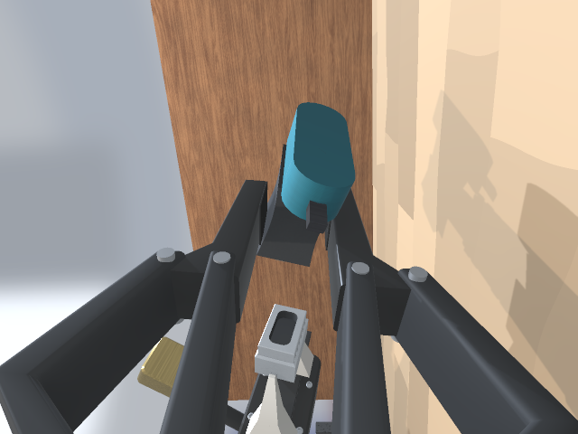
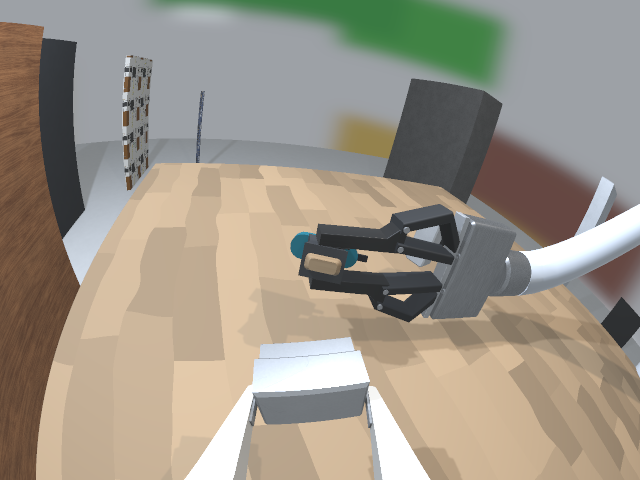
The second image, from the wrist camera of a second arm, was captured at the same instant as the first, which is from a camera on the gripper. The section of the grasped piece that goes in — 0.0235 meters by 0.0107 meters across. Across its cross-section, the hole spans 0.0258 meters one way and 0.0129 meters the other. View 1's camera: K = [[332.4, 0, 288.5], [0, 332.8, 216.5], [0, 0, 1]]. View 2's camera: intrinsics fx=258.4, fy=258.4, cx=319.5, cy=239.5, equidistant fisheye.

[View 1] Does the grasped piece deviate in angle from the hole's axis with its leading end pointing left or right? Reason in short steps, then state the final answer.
Leading end at (281, 245)
50 mm back along its center line: (316, 155)
If it were straight, that would be at (286, 138)
The difference has a component of 30.1 px right
At about 2.7 px/mm, that's 30.1 / 2.7 = 11.1 mm
Its rear end leans asin(11.1 / 50) = 13° that way, so its leading end points left
So: Left
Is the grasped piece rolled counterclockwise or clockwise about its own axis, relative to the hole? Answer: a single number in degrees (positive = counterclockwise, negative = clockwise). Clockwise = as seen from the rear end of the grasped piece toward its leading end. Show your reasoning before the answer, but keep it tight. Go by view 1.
Across its leading end, its midline runs from (273, 244) to (290, 247)
Matched to the hole, that would run from (273, 242) to (289, 249)
So it's rolled about 13° counterclockwise
So: 13
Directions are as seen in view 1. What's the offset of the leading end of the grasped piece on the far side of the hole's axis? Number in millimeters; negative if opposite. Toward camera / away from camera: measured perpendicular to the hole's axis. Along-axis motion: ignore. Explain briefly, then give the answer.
View 1: leading end at (281, 245), hole at (283, 326)
View 2: leading end at (322, 266), hole at (306, 358)
Let g be the gap along the axis, d the offset away from view 1's camera, and s the offset to the right in view 1
s ≈ -3.5 mm
In view 1 it looks 35.0 mm out along the axis: 0.66 g + 0.75 d + 0.01 s = 35.0
In view 2 it looks 15.6 mm across the axis (right is positive): -0.97 d - 0.25 s = 15.6
Solving: g = 70.3 mm, d = -15.2 mm
So: -15.2
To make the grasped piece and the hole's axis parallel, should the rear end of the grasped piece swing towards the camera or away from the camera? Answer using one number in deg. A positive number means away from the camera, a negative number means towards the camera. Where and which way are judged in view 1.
12
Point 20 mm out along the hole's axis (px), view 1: (285, 302)
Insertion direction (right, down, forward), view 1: [-0.05, 0.86, 0.51]
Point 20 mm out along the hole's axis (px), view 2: (303, 324)
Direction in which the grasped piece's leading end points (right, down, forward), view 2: [-0.04, 0.18, -0.98]
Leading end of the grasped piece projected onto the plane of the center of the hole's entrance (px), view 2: (345, 354)
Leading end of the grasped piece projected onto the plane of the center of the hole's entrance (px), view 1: (276, 347)
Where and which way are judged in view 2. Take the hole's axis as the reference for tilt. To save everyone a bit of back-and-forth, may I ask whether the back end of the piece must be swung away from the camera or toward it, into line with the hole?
Toward
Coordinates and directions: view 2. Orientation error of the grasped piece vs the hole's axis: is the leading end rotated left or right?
Left
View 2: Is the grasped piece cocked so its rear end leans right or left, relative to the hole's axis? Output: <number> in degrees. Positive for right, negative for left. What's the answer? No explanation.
7
